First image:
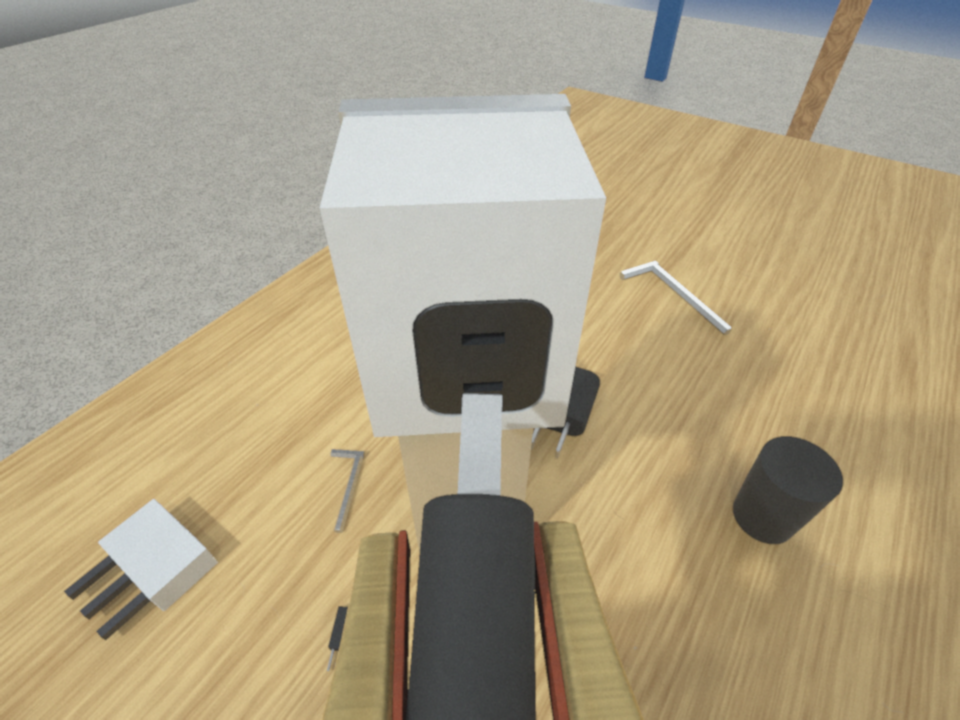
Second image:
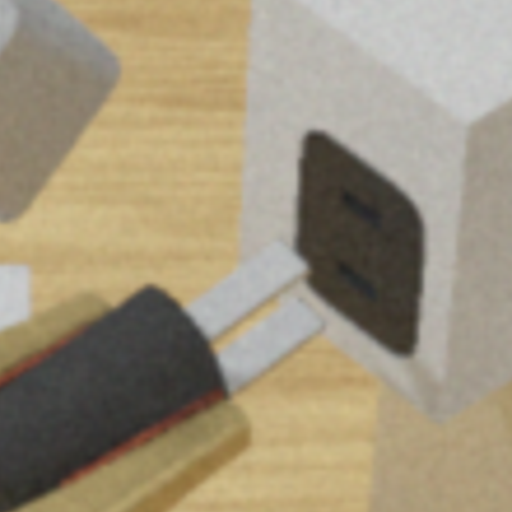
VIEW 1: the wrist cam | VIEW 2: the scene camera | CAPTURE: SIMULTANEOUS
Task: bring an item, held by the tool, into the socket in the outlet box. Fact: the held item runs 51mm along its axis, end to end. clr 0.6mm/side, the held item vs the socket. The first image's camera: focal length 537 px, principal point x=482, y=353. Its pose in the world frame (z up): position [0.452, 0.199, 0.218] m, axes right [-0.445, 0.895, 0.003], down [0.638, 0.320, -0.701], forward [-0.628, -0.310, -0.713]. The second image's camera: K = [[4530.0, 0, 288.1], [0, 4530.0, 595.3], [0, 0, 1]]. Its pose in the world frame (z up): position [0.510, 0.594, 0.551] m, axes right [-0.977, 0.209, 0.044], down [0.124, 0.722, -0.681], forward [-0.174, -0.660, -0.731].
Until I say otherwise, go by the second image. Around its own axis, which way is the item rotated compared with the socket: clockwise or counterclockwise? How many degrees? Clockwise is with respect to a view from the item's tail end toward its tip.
0°

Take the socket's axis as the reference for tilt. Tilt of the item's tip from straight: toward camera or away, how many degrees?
Toward, 17°

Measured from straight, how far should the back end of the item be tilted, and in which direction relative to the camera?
17°, toward the camera

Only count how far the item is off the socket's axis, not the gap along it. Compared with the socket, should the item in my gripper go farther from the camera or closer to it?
It should go closer to the camera.

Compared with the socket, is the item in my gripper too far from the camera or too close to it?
It's too far from the camera.
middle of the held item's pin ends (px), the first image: x=482, y=409
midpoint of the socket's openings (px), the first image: x=483, y=364
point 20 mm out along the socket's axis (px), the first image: x=492, y=456
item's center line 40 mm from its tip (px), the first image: x=472, y=678
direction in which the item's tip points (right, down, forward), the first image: [0.03, -0.88, 0.47]
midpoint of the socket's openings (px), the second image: x=358, y=245
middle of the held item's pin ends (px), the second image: x=305, y=283
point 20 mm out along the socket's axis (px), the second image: x=246, y=313
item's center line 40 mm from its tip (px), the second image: x=63, y=461
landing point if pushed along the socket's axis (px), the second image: x=353, y=254
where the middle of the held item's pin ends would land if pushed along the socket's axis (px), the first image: x=478, y=372
